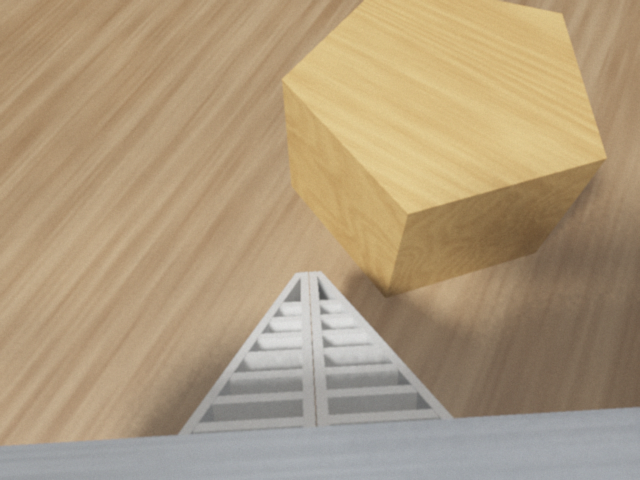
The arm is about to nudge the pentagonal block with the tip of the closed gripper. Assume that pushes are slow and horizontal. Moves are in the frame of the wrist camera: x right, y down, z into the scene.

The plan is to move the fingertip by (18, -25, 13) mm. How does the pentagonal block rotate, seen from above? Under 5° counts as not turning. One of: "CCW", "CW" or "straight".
straight
